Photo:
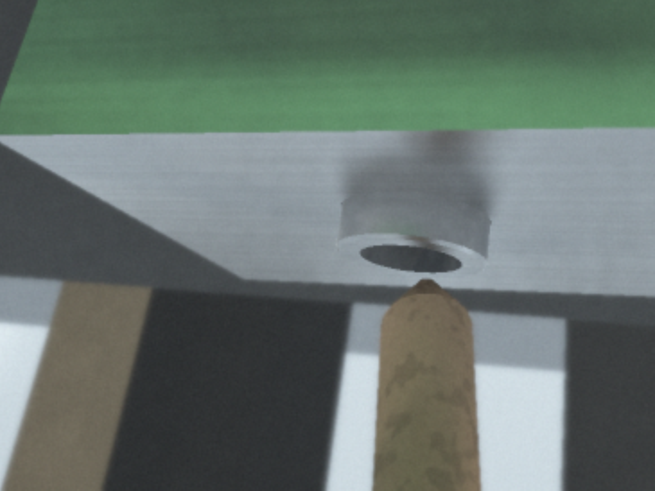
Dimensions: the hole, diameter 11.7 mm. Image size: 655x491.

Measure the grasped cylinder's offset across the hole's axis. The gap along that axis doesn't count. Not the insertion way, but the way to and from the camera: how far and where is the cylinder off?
4.3 mm too far from the camera
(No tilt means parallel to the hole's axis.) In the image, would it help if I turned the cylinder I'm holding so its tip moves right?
Yes
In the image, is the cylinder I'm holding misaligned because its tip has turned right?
No
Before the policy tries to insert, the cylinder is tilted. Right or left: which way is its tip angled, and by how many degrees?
Left, 4.2 degrees
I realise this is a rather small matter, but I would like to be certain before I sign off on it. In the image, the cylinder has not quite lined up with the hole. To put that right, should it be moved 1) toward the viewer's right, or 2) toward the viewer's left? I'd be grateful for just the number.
2
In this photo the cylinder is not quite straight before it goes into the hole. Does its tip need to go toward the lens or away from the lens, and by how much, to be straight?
Toward the lens, 32.5°
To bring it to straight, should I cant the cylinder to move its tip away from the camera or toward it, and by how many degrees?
Tip toward the camera, 32.5°
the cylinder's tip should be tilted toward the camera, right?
yes
